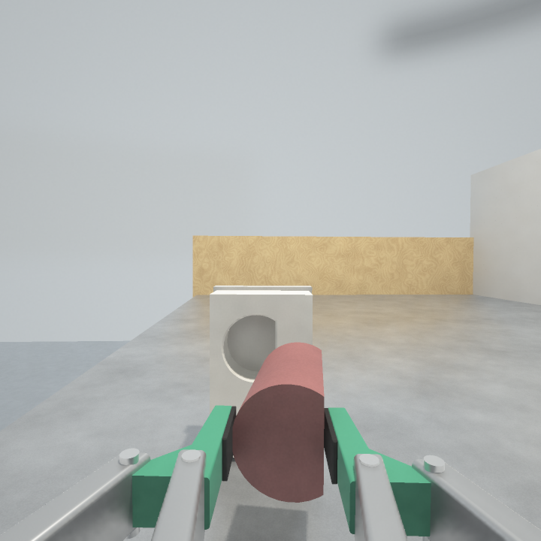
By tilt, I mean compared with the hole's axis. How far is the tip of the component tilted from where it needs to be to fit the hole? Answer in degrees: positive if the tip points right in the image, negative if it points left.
+7°
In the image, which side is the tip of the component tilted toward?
Right
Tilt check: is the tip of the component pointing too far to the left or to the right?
right
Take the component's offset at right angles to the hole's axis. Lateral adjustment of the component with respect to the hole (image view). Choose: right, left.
Left
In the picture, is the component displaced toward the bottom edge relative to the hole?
Yes
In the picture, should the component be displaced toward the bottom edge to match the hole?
No
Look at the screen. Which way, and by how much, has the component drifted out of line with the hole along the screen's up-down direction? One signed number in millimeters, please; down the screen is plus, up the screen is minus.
+6.0 mm
